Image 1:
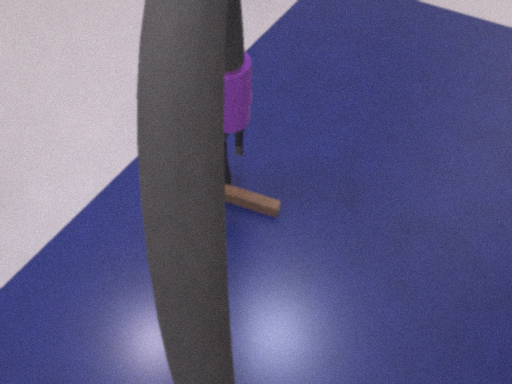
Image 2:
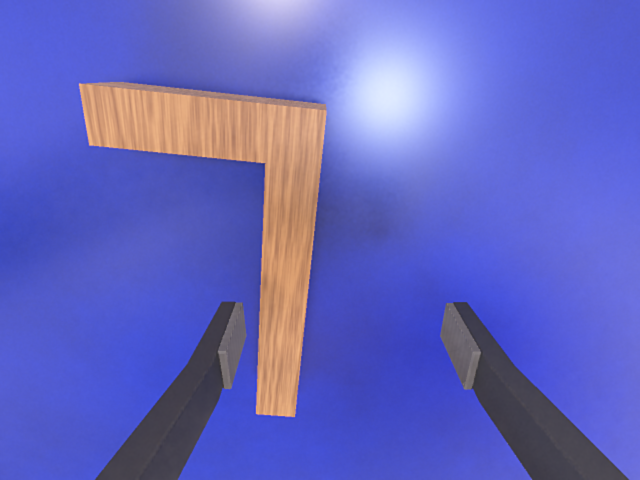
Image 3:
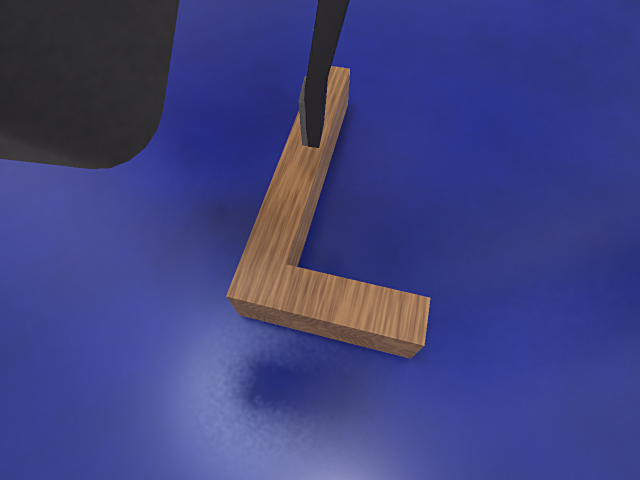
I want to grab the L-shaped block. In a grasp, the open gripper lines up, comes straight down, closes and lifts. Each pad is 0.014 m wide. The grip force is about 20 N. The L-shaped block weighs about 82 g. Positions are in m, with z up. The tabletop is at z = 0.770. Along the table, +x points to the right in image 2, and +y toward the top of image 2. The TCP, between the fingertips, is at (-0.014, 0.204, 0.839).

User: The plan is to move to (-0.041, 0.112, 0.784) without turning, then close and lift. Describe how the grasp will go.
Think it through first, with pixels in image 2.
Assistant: Open fingertips: (230, 388) and (342, 389)
Their height above the table: 0.014 m
Way in: clear.
The fingers overlap it by 0.015 m from their tips.
Width at the pads: 0.021 m
Once gripped, the pads press on it head-on.
Weight: about 82 g
Center of mass: (261, 237), 0.097 m horizontally from the middle of where it's gripped
The pads can hold that.
Answer: It's held firmly, and lifts cleanly.
